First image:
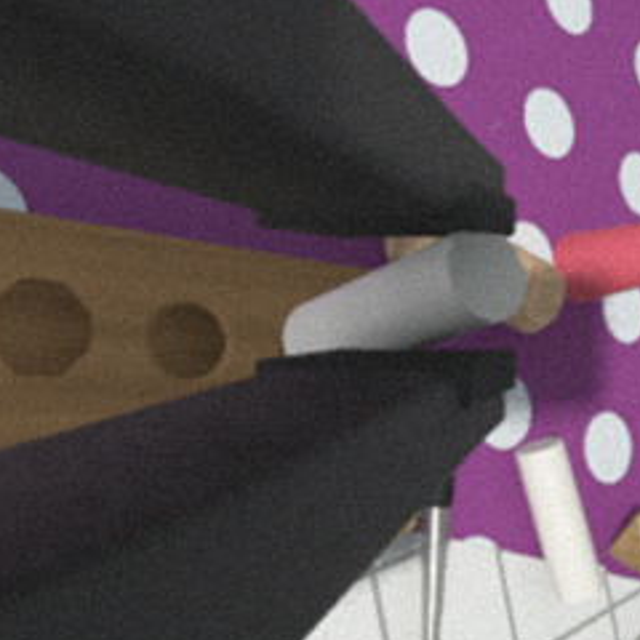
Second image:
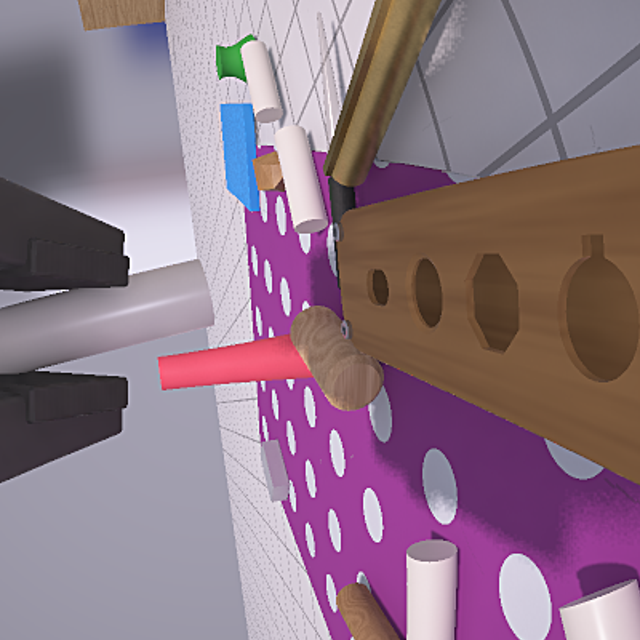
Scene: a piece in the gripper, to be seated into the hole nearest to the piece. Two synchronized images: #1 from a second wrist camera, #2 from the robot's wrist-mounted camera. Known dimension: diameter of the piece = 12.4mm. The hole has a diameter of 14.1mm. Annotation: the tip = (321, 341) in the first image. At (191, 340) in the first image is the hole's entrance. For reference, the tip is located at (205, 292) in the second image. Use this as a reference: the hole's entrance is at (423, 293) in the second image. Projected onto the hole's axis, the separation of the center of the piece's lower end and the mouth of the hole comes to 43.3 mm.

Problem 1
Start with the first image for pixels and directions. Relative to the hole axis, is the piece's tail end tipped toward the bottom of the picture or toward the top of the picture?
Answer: up

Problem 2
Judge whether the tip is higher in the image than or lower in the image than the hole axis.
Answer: lower

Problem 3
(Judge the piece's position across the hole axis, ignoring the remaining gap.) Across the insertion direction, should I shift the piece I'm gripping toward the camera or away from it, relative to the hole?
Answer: I should shift it away from the camera.
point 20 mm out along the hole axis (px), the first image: (250, 327)
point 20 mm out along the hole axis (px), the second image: (329, 304)
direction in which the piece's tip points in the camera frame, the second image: [0.96, -0.24, 0.11]
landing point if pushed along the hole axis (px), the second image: (424, 268)
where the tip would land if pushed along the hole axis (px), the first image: (182, 367)
